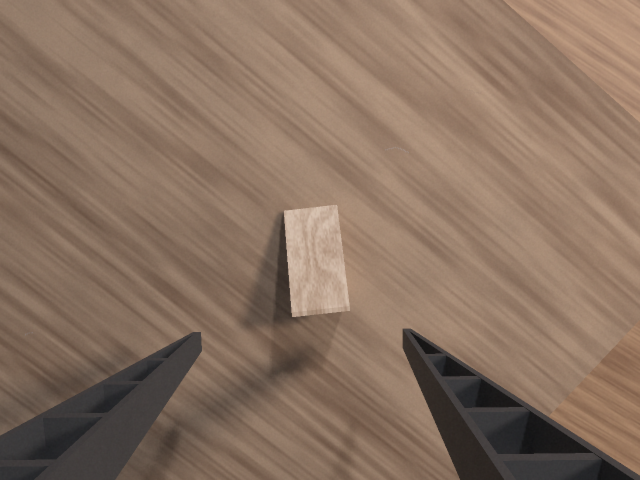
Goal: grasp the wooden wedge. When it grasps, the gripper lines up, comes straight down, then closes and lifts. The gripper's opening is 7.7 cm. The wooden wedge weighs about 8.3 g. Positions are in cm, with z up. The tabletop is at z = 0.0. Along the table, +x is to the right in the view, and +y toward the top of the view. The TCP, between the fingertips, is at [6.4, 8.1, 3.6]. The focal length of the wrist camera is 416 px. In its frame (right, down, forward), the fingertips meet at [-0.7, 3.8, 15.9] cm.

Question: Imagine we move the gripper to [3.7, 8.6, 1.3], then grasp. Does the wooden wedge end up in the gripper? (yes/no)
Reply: no

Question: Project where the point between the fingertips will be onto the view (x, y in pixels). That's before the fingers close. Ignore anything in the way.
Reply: [242, 309]

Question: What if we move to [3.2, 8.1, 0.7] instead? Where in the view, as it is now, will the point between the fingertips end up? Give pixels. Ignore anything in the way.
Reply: [234, 316]

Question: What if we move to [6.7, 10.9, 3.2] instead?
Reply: [309, 265]

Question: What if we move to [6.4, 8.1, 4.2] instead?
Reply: [300, 345]
